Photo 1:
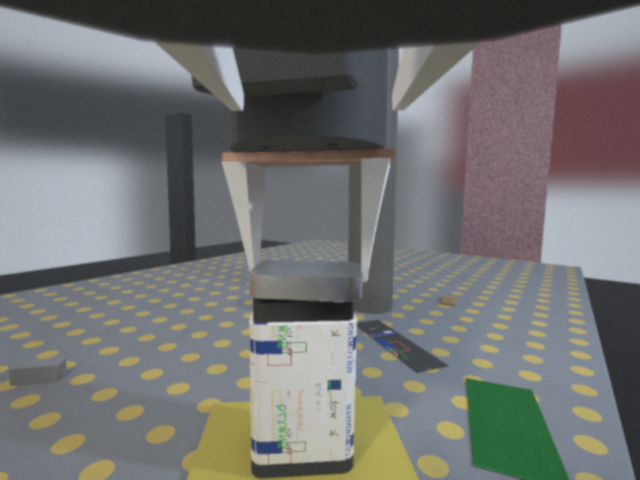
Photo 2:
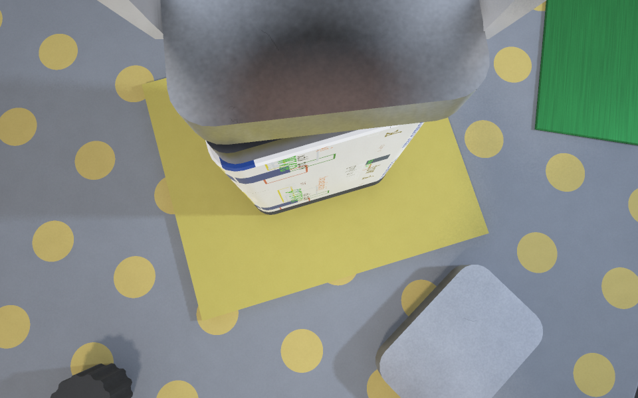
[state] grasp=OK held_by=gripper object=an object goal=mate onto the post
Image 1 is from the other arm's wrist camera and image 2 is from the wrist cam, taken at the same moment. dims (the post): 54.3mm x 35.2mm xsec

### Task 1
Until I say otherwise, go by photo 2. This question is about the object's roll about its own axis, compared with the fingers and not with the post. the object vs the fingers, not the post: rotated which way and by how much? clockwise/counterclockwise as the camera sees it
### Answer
counterclockwise, 7°
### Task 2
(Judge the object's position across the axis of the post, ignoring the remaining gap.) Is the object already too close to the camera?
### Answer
No
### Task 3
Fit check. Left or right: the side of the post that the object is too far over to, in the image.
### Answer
Right
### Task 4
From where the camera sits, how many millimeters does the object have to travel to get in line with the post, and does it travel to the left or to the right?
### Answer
3 mm, to the left
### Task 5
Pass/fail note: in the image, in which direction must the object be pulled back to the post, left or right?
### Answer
Left
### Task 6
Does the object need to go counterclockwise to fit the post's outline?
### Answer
Yes
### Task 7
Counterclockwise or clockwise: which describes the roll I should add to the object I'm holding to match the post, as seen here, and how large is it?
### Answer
Counterclockwise, 10°.
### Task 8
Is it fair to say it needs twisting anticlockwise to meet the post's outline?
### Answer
Yes
